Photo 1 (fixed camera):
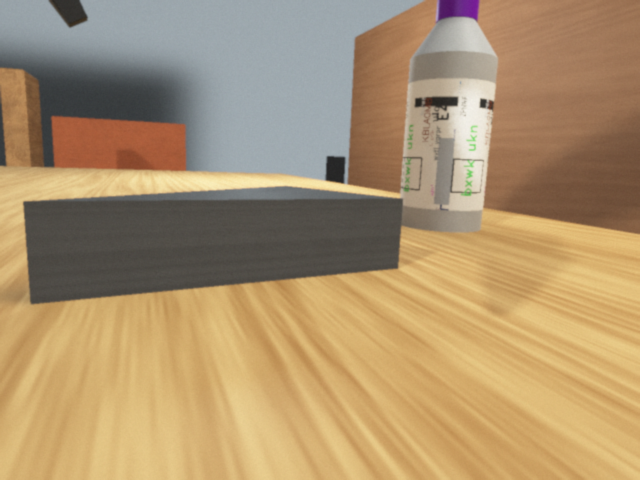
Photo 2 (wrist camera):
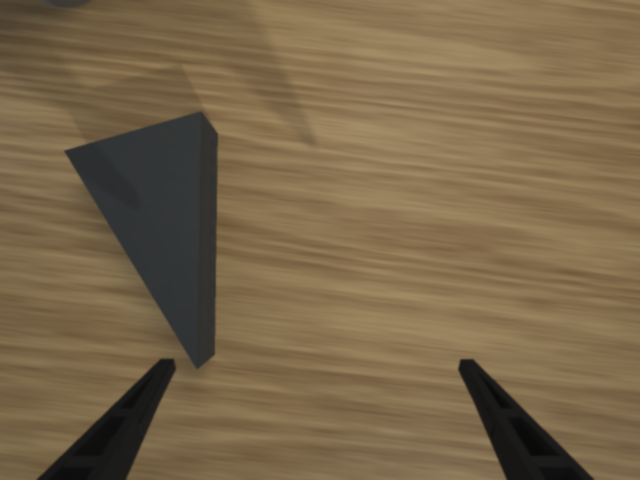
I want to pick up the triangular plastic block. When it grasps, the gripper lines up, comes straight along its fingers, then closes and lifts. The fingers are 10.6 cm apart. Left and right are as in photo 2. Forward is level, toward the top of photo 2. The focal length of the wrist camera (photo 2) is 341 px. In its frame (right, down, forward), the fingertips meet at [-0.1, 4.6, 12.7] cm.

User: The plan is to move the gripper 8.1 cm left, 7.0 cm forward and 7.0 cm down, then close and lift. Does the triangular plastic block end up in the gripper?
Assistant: Yes.
